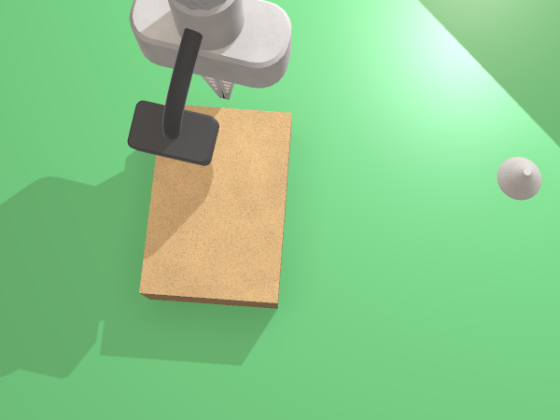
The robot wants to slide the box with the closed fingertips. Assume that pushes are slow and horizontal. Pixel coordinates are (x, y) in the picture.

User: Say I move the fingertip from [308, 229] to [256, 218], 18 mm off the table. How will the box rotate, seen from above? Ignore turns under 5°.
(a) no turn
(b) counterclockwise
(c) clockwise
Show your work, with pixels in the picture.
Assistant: In the picture, it goes mostly left.
The center of mass is at [220, 206].
The push's line passes through the center of mass.
Pushing left, through the center of mass, slides it with almost no turn.
Answer: a
